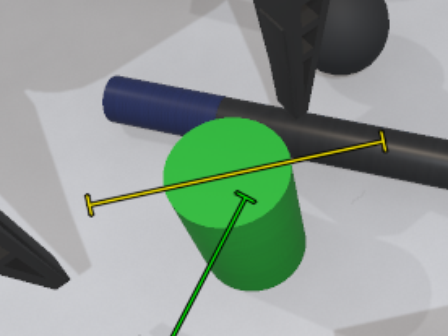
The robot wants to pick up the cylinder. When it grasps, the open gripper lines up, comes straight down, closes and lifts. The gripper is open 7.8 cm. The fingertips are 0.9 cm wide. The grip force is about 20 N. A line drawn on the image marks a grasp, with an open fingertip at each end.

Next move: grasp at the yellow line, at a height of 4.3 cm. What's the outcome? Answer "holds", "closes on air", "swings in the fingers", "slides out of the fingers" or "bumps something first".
holds
